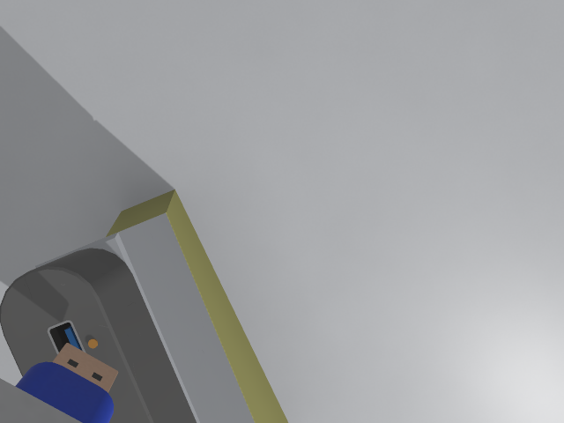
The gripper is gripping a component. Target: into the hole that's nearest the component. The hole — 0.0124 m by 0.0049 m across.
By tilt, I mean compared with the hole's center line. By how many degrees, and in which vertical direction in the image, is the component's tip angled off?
7° up
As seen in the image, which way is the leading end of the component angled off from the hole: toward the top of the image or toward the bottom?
top
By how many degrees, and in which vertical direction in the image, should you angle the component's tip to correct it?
7° down
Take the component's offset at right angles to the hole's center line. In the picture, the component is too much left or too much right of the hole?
Too much right
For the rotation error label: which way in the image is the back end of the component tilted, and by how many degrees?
Right, 3°
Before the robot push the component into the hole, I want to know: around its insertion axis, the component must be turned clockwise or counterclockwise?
Clockwise
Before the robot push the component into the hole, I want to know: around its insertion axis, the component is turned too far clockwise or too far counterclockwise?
Too far counterclockwise
